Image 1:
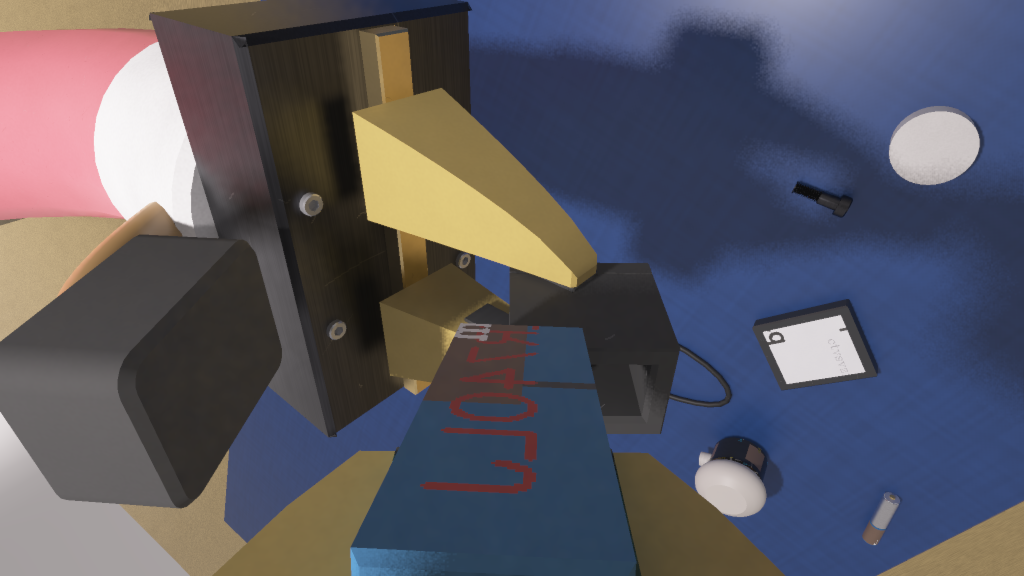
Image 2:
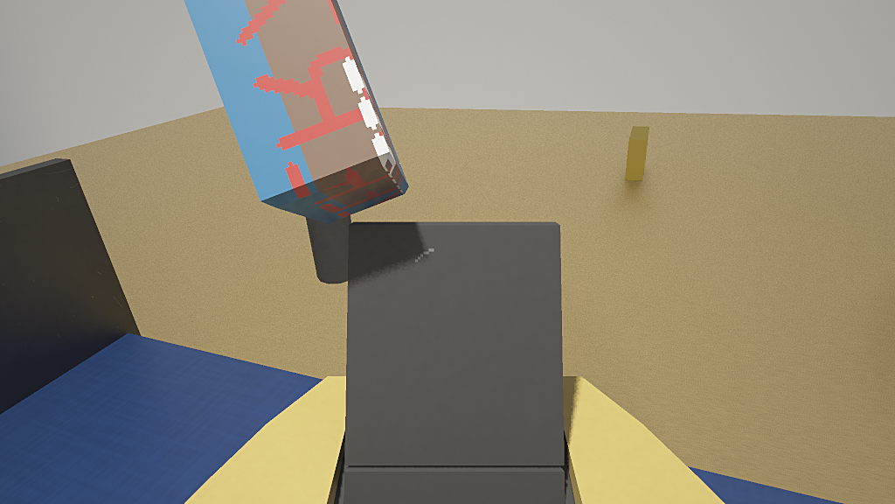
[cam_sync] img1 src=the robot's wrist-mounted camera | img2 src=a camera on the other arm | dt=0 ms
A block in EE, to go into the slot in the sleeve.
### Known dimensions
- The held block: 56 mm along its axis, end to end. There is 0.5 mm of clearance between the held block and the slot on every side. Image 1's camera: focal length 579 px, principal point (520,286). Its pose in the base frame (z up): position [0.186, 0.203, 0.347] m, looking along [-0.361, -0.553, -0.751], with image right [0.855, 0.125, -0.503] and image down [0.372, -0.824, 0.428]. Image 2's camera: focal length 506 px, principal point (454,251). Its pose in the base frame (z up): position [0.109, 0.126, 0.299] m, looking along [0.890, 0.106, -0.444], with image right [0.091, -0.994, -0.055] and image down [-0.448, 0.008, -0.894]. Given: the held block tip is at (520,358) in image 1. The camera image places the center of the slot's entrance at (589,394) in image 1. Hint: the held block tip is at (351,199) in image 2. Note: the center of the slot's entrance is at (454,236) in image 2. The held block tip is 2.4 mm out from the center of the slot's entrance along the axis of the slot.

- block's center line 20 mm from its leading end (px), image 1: (514,410)
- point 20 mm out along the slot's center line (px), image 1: (605,491)
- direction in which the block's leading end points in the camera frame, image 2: [0.36, 0.93, -0.02]
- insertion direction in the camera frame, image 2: [0.00, 1.00, -0.08]
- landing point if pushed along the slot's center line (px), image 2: (351,223)
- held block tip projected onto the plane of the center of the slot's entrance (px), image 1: (520,348)
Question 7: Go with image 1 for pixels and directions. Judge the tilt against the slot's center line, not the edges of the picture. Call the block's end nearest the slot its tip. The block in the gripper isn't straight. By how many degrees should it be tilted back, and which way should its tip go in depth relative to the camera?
21°, tip toward the camera
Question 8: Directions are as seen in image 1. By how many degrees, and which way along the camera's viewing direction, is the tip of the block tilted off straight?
21° away from the camera
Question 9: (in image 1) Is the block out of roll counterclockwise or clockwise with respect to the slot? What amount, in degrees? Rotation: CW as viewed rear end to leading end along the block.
0 deg
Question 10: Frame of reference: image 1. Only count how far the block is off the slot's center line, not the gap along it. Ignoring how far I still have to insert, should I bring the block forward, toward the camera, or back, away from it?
I should bring it back.
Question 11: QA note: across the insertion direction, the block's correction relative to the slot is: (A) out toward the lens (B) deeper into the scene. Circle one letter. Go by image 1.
B
